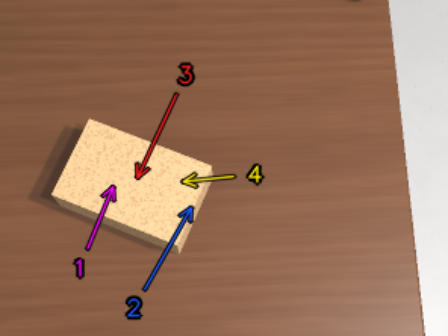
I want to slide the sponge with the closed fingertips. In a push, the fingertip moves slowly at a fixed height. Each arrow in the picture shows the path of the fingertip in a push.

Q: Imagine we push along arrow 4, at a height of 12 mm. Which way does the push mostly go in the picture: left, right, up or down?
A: left

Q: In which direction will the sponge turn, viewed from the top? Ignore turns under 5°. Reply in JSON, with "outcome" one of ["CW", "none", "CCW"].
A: {"outcome": "none"}
